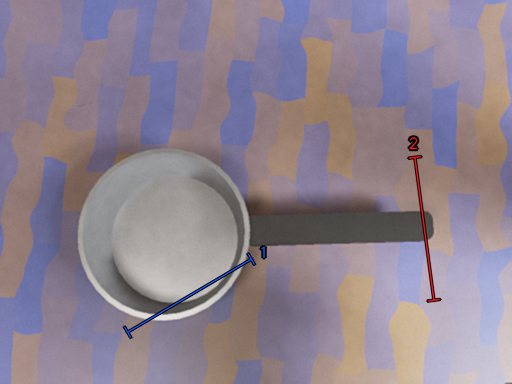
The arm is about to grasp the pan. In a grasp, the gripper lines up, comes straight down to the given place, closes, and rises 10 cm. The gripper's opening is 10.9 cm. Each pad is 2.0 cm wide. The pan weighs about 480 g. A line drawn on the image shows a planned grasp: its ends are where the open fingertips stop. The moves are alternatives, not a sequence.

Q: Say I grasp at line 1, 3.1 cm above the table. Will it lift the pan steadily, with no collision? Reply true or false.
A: false

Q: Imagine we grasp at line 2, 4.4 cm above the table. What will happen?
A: It swings in the fingers, since they grip too far from its center of mass.
